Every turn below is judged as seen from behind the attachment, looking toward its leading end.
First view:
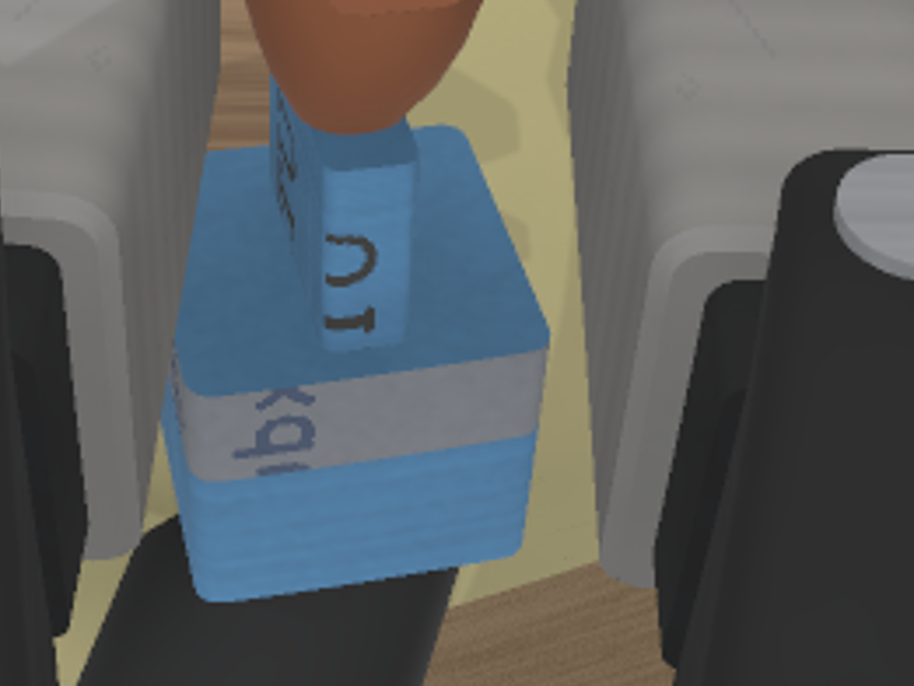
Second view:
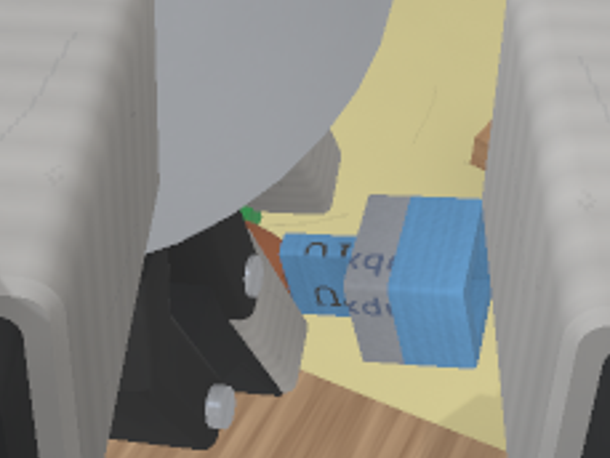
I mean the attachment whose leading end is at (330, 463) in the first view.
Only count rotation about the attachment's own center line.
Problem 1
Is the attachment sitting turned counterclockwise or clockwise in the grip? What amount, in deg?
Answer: Counterclockwise, 15 degrees

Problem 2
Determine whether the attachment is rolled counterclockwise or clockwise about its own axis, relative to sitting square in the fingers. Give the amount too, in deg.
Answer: Counterclockwise, 15 degrees
